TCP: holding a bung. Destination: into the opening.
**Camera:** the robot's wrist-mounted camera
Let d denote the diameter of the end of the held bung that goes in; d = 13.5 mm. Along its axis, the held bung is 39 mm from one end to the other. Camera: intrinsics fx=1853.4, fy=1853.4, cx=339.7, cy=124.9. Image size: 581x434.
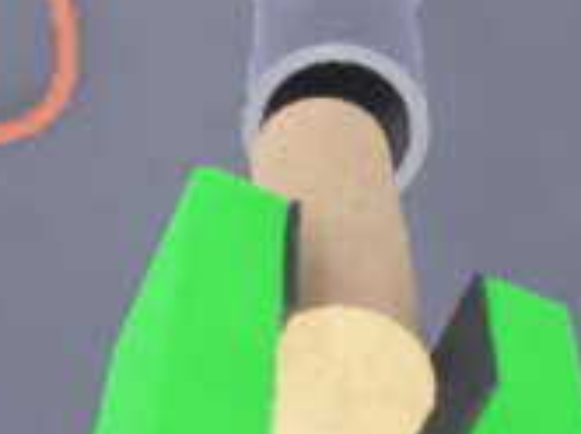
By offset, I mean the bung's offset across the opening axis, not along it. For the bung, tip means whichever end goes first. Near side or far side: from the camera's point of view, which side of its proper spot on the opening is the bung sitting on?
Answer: Far side
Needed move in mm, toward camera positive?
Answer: 1.7 mm
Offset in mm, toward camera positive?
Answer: -1.7 mm
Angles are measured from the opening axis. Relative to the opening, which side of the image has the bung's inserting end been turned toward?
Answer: Left
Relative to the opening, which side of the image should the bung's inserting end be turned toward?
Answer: Right
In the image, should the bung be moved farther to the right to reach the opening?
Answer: Yes
